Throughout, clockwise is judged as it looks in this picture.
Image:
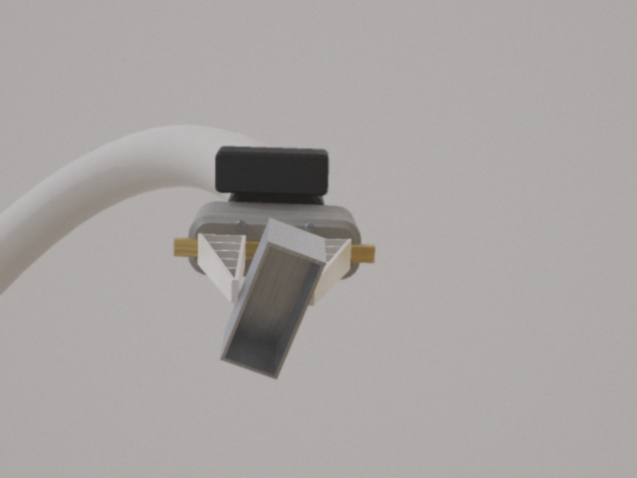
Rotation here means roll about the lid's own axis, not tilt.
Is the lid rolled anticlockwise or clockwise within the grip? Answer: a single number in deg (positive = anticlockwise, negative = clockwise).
-19
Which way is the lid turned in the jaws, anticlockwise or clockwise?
clockwise
